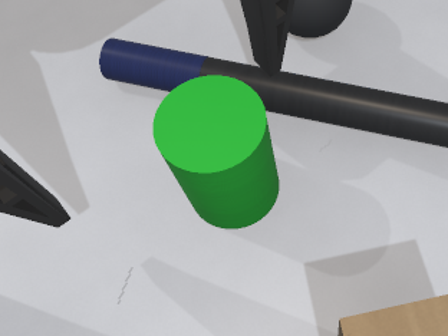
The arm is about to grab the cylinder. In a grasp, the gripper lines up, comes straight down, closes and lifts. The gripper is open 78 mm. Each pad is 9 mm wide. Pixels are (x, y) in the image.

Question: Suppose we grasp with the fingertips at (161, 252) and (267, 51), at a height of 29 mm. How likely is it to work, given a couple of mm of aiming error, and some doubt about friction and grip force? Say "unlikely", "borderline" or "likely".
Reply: likely
